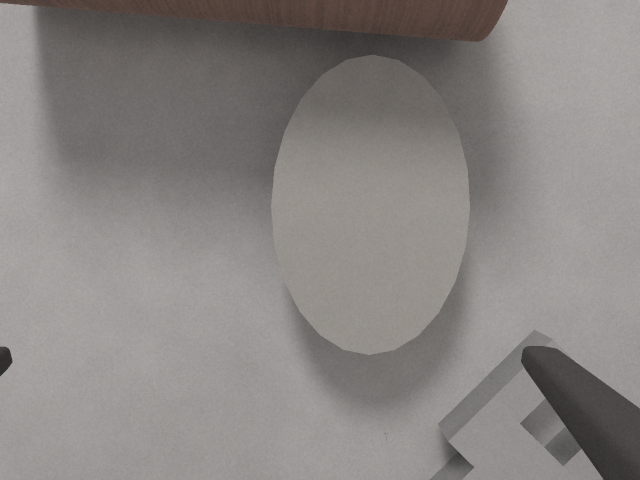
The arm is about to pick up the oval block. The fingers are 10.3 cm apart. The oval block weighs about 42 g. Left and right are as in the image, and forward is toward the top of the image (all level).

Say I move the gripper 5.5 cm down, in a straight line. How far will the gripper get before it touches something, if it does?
About 4.5 cm
